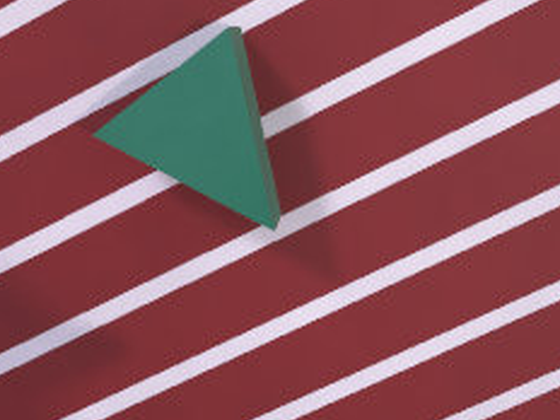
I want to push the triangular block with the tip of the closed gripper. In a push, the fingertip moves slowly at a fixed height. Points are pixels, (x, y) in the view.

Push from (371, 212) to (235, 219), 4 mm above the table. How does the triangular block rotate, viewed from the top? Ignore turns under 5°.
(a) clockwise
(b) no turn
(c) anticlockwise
a
